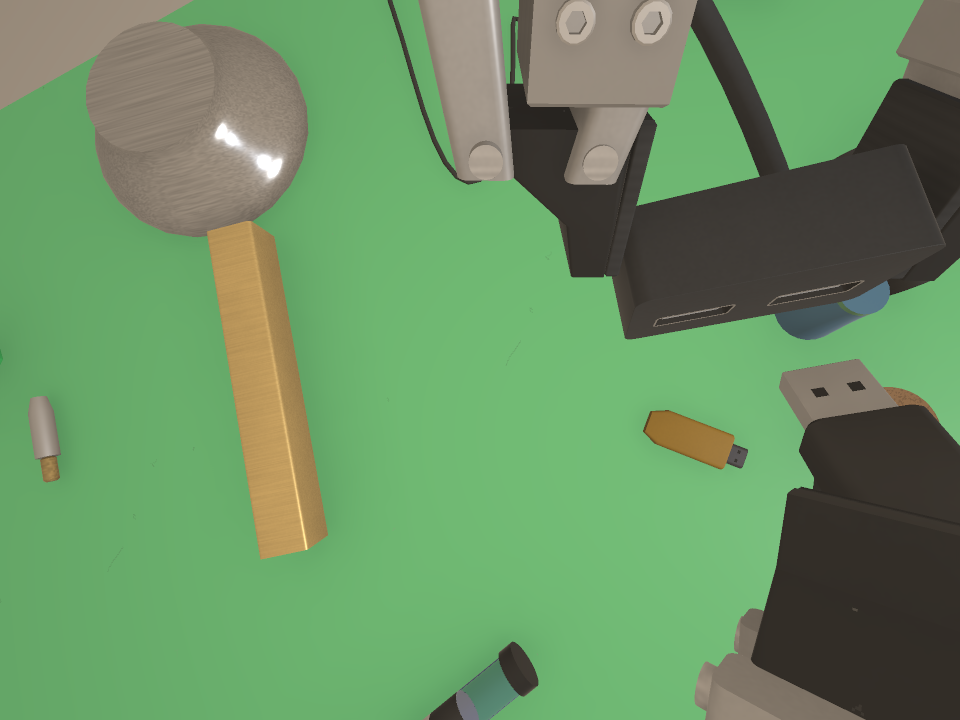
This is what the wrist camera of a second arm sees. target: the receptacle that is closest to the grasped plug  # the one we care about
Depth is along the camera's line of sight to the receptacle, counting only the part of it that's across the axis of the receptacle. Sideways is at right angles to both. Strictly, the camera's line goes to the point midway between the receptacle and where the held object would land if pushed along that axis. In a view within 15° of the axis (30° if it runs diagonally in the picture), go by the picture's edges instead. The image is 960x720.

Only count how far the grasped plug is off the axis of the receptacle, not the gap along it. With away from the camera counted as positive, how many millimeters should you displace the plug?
-5 mm

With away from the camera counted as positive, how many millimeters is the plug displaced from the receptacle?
5 mm

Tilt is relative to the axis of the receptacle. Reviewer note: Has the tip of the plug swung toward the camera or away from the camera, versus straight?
The tip has swung 30.4° away from the camera.

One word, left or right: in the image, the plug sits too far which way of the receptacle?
left

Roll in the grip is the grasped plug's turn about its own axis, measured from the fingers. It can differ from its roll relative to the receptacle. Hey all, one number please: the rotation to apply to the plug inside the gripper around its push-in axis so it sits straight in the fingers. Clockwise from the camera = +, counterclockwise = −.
-33.3°

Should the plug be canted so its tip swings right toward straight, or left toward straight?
Right

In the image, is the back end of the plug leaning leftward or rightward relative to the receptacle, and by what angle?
Rightward, 13.8°
